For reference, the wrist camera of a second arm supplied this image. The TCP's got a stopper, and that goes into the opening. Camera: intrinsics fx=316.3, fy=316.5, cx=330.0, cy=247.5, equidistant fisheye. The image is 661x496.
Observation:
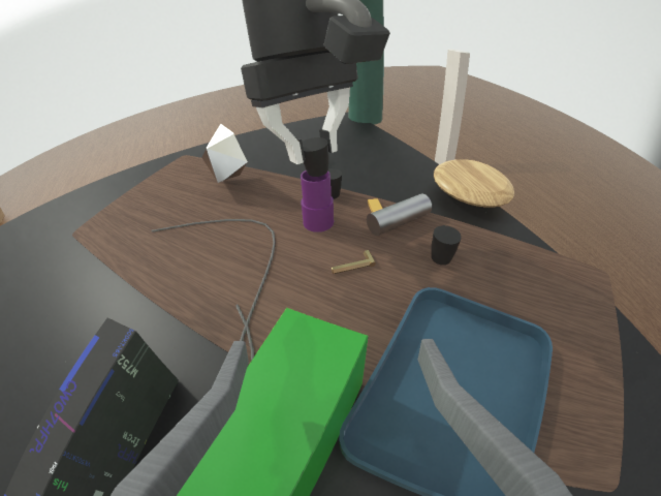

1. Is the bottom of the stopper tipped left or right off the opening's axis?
Right
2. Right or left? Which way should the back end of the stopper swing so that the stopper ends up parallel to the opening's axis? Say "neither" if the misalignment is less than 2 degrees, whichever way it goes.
Right
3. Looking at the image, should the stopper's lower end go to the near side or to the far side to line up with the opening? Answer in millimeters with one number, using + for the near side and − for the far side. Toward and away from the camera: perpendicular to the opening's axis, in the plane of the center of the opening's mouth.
-2.6
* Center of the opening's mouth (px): (315, 174)
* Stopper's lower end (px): (317, 170)
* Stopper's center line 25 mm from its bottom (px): (313, 148)
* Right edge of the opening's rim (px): (328, 174)
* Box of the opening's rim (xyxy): [302, 168, 328, 181]
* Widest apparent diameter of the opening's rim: 27 px
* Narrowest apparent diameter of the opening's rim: 13 px
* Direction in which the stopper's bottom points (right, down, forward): [0.12, 0.69, 0.72]
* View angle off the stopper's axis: 58 degrees
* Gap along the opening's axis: 5.7 mm
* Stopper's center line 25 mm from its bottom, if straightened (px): (316, 147)
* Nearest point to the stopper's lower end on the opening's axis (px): (315, 169)
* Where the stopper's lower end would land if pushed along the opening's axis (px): (318, 176)
